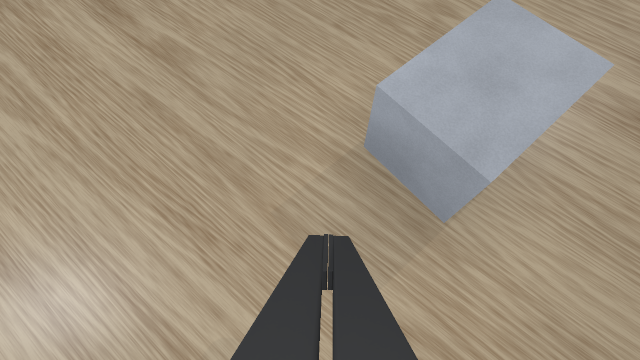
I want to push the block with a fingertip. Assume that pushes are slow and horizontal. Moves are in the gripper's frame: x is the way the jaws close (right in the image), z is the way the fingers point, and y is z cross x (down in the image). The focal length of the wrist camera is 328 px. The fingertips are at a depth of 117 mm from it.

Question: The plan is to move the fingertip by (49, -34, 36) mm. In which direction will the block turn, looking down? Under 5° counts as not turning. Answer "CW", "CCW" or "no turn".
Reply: no turn

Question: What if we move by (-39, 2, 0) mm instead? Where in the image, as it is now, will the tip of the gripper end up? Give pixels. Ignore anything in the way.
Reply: (220, 244)

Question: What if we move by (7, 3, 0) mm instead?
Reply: (348, 251)

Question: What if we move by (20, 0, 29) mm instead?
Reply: (375, 206)

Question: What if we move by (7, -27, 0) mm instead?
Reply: (353, 171)

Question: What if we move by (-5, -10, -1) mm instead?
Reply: (313, 220)
